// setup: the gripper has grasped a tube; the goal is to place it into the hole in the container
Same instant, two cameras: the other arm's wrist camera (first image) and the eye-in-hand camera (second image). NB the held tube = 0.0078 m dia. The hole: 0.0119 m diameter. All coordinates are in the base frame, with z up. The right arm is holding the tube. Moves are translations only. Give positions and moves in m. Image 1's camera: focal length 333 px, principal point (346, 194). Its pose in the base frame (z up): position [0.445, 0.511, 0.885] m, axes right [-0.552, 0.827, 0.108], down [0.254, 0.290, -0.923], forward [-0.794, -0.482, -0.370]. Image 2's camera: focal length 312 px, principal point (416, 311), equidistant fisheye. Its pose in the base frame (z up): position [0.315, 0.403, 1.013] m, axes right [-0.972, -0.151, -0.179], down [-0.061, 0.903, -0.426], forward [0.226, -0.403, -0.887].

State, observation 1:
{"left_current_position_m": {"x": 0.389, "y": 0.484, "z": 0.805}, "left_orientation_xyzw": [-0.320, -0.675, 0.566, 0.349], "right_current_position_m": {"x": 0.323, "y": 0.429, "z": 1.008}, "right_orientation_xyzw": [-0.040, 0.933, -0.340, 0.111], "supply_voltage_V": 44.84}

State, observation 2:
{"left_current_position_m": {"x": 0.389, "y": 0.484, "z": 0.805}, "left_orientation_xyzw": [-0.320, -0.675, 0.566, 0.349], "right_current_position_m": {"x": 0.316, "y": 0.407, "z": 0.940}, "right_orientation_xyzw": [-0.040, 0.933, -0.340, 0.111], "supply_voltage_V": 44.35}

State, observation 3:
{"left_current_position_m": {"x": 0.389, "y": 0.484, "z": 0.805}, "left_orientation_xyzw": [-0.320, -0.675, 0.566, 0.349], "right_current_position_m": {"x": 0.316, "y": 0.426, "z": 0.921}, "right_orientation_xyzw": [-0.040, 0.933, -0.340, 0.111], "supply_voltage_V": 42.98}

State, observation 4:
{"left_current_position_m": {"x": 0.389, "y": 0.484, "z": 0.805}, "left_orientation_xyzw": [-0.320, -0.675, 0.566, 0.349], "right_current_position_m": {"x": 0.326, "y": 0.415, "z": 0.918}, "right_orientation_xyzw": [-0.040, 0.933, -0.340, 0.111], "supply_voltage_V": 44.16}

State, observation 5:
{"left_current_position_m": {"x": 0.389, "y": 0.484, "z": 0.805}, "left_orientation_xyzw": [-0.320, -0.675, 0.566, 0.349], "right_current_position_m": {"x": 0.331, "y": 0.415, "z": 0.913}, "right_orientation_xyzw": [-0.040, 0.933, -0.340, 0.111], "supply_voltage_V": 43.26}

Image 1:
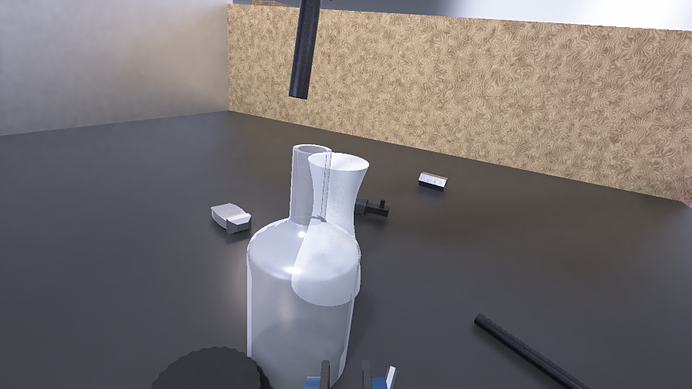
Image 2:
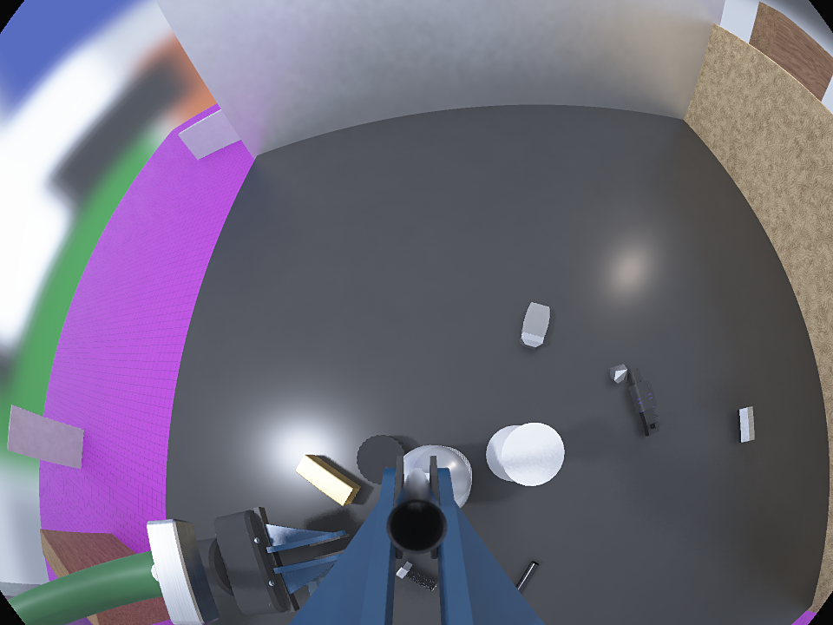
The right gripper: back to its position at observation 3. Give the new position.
{"x": 0.316, "y": 0.426, "z": 0.921}

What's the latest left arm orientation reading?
[-0.320, -0.675, 0.566, 0.349]
